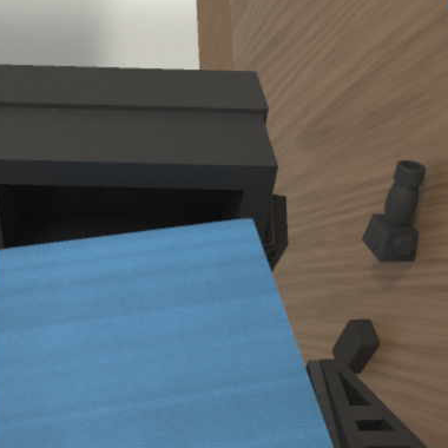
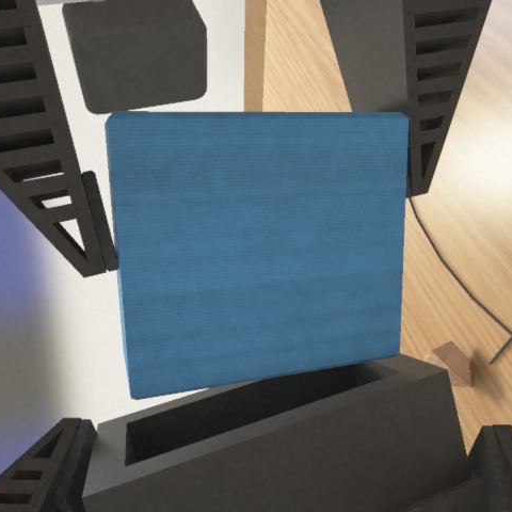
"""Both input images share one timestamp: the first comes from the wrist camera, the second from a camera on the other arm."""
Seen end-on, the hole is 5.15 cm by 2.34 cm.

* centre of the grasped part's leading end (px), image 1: (127, 261)
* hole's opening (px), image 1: (119, 229)
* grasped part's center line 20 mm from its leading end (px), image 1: (142, 352)
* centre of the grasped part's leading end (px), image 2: (258, 356)
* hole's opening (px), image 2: (257, 399)
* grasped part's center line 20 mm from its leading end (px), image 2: (256, 256)
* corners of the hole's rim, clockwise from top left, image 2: (126, 423), (349, 351), (400, 372), (124, 467)
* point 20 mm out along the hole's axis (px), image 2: (232, 301)
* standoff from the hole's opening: 8.4 mm
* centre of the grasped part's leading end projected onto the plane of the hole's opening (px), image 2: (268, 397)
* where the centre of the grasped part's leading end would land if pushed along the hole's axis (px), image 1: (128, 233)
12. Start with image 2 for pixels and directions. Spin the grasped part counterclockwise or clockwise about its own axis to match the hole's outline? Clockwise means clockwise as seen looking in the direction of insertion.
clockwise
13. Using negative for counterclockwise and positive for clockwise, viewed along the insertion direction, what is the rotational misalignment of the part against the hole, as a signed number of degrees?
-2°
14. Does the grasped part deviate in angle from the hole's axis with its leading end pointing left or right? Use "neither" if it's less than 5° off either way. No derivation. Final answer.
left
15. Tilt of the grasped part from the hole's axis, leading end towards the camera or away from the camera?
away
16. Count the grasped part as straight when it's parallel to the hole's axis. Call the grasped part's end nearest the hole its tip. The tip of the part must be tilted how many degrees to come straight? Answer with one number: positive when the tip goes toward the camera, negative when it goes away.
+10°
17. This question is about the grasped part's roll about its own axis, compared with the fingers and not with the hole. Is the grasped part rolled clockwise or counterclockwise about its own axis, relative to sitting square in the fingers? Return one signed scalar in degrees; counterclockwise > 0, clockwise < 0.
-1
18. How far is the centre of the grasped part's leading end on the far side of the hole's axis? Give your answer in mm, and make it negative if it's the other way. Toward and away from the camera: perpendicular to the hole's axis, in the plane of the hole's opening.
-0.9
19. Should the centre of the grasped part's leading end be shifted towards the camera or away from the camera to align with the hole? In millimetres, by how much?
0.9 mm away
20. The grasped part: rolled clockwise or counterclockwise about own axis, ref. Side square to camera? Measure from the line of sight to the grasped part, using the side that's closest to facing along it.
counterclockwise
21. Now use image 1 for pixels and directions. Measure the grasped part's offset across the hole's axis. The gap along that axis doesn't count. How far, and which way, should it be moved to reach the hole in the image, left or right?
2.1 mm left
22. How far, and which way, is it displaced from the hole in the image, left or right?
2.1 mm right
